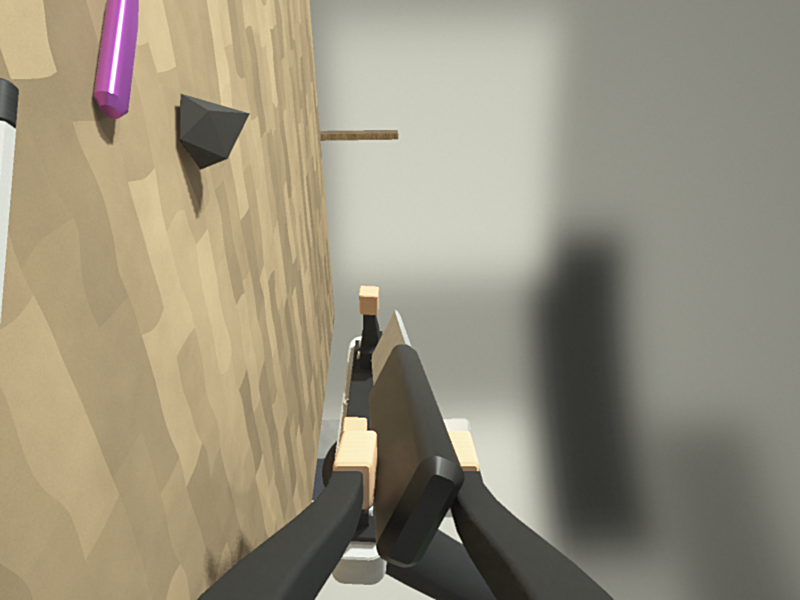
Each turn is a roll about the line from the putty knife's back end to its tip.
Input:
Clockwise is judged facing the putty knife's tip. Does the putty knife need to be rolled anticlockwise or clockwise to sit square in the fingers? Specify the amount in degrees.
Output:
clockwise, 27 deg
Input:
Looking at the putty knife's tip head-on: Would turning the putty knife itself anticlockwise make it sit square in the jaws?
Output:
no
